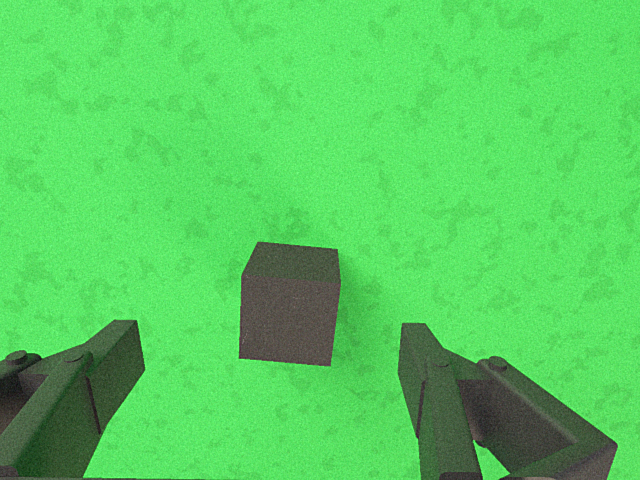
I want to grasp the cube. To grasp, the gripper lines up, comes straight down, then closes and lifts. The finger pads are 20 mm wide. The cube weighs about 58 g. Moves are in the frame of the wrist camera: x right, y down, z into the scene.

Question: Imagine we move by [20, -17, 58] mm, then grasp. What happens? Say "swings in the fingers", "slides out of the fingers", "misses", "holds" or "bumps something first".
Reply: holds

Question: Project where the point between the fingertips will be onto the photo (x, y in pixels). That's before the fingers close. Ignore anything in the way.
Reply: [327, 277]

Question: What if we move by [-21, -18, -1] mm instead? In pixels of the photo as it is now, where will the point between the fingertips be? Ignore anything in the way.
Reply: [207, 293]

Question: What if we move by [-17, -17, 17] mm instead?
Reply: [229, 288]
